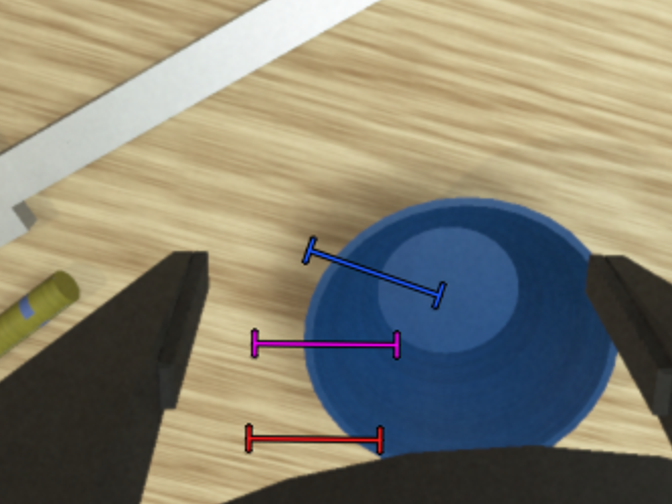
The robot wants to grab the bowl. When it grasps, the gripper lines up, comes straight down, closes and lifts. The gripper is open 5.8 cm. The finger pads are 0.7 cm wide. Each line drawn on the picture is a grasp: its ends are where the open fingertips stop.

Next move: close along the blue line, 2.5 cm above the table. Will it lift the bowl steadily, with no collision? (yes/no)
no
